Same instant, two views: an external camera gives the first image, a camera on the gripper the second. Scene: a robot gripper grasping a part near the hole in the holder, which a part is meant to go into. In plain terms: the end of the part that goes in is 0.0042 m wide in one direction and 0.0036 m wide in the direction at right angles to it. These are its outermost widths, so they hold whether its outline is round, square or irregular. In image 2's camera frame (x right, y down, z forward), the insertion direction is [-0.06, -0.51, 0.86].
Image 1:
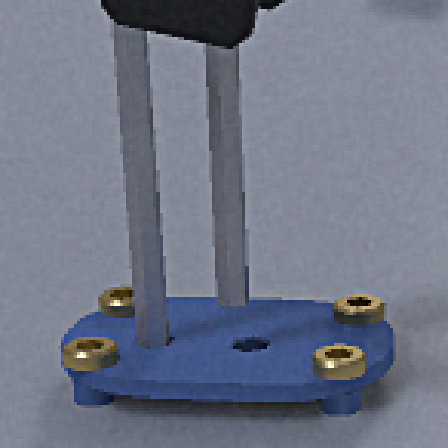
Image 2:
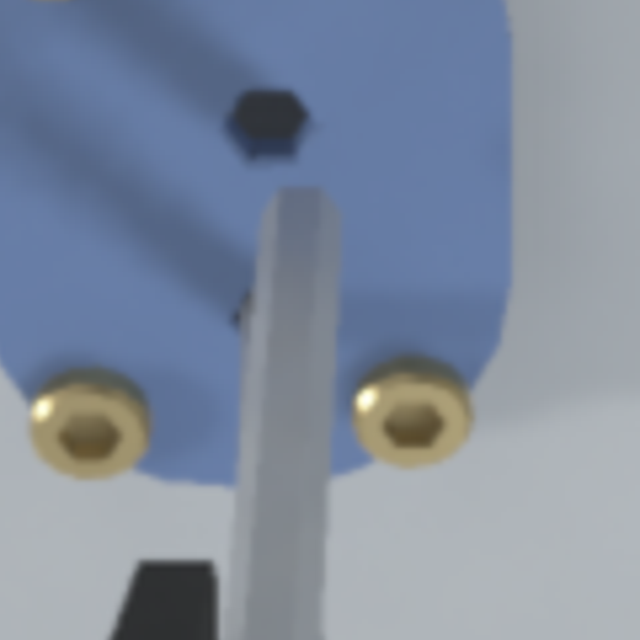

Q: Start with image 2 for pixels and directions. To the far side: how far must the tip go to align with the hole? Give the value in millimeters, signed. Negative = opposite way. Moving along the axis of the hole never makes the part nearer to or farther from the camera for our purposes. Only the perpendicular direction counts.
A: -2
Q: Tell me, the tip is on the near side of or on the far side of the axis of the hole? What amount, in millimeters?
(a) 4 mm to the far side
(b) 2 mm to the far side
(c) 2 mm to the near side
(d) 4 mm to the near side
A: b
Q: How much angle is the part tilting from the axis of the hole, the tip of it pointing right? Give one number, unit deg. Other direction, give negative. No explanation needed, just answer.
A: 2.7
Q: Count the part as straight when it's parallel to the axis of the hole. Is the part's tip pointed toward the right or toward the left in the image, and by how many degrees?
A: Toward the right, 2.7°
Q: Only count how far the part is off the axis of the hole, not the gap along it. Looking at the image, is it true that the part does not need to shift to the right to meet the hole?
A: Yes
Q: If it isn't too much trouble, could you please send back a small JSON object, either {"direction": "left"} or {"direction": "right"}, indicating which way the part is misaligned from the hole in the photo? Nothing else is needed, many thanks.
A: {"direction": "right"}
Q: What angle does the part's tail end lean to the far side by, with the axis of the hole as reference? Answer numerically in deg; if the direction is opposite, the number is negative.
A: 0.0
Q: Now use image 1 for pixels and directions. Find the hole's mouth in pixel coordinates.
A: (250, 343)
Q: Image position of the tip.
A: (233, 304)
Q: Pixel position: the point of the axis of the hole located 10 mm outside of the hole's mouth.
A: (246, 267)
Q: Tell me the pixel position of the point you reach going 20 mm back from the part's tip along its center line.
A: (225, 142)
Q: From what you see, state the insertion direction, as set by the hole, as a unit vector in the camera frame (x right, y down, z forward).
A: [-0.01, 0.88, 0.47]
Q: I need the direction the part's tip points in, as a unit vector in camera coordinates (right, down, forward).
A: [-0.01, 0.91, 0.42]
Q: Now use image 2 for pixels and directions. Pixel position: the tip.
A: (302, 212)
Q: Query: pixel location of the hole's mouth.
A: (270, 128)
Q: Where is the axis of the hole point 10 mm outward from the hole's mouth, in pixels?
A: (270, 235)
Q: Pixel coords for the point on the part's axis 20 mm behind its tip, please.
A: (284, 455)
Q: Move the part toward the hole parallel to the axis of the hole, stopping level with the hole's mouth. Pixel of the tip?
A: (301, 152)
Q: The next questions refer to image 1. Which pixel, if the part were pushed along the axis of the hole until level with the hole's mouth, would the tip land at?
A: (235, 348)
